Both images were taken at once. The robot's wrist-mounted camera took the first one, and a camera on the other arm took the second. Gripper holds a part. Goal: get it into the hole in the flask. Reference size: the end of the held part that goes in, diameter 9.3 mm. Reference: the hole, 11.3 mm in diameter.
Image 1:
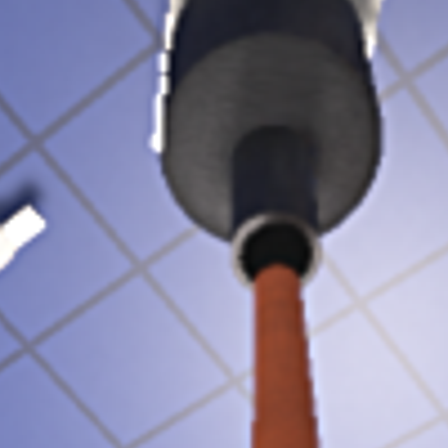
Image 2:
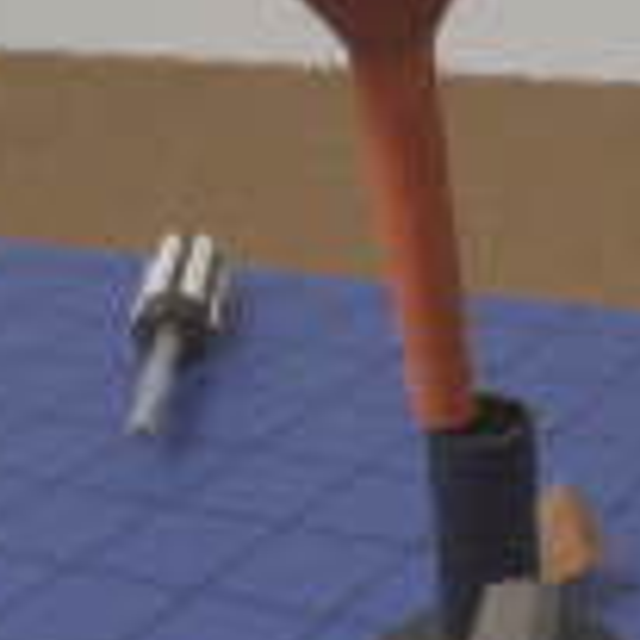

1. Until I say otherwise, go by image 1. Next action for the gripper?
Swing the part's tail end 4° to the near side, pivoting on its leading end. Shift the part 4.4 mm to the near side. Then guide it straight in.

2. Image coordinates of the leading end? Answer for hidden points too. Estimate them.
(277, 288)

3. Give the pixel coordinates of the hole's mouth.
(275, 256)

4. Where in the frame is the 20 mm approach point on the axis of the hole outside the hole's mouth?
(279, 322)

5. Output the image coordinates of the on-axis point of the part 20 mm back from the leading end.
(281, 365)

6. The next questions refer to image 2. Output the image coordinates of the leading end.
(446, 413)

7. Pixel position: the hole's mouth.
(479, 417)

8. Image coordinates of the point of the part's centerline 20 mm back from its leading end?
(423, 264)

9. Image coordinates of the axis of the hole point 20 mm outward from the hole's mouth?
(469, 267)

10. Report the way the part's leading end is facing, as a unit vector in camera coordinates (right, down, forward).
[0.07, 0.77, 0.64]

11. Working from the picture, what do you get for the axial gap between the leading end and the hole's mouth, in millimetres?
1.8

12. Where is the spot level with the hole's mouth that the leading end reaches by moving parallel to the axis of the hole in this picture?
(447, 426)

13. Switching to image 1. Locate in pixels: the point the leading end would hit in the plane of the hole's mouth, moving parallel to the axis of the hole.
(277, 282)
